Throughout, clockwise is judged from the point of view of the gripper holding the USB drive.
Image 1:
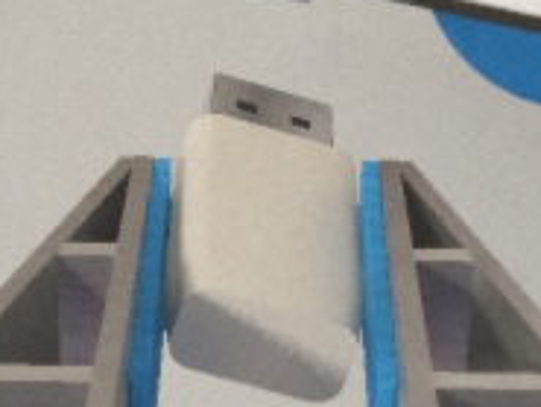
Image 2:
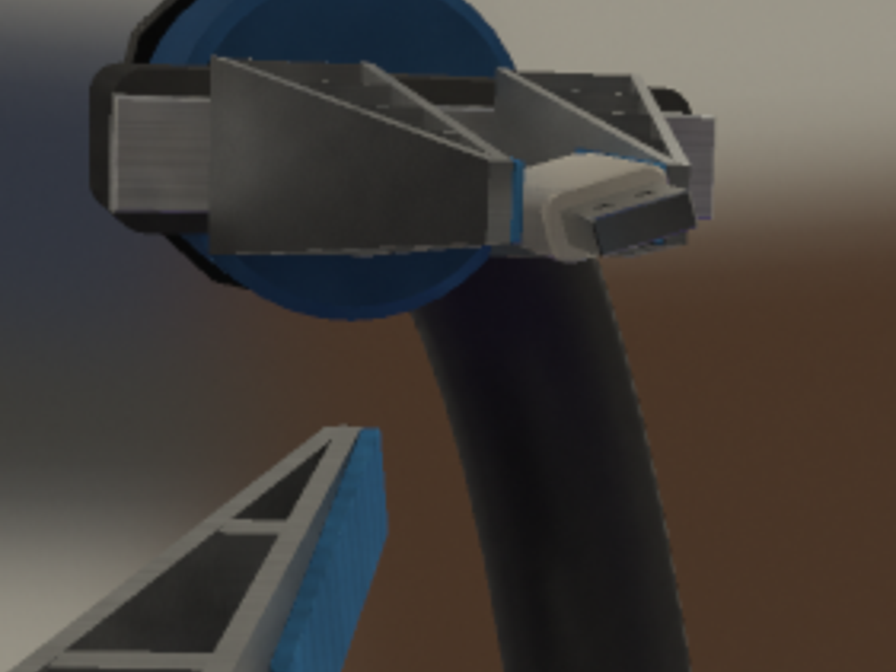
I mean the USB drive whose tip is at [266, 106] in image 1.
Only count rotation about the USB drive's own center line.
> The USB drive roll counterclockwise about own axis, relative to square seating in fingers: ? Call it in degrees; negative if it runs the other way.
-17.2

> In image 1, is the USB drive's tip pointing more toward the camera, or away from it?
Away

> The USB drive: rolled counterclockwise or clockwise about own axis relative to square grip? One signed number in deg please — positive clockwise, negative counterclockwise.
17.2
